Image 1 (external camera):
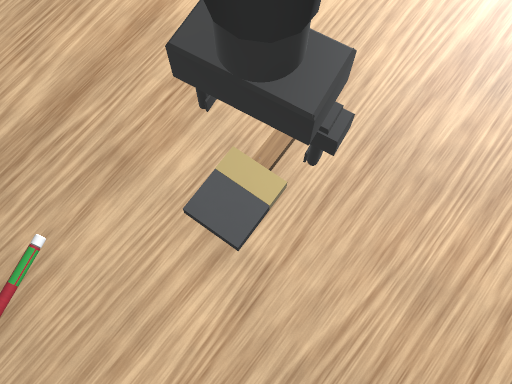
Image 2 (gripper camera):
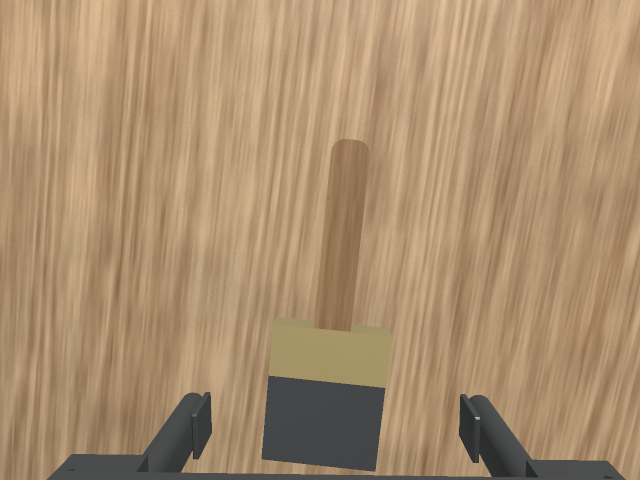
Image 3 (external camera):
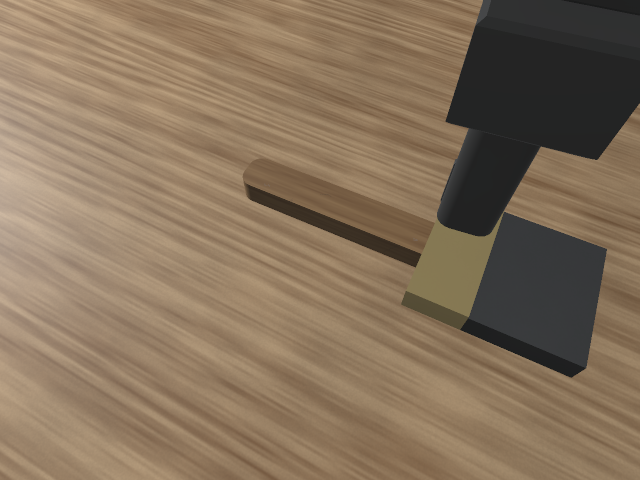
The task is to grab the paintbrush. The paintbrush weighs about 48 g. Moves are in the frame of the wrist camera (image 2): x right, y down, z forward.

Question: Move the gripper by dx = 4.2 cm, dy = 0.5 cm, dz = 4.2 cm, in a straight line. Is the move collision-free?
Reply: Yes.
